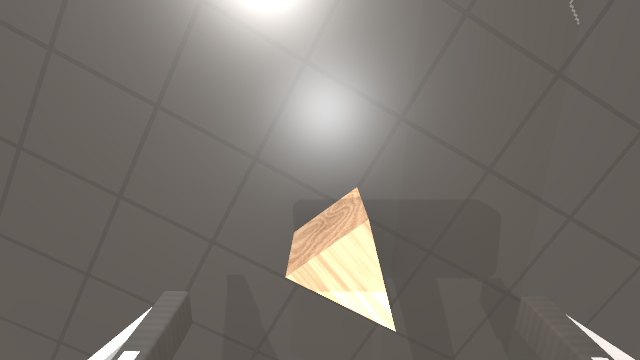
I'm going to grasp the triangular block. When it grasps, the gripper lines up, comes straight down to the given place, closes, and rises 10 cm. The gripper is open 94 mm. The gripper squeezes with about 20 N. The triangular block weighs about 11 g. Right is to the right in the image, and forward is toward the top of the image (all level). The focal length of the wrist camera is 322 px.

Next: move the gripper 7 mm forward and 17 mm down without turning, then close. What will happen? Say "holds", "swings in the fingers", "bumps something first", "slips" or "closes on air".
holds
